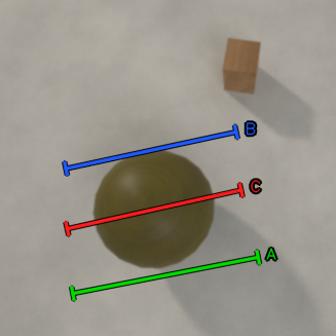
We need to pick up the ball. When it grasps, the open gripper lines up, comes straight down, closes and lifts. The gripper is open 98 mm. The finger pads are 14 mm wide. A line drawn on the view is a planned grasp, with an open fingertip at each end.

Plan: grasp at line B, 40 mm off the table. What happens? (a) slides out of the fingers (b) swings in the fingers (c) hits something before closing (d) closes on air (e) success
a
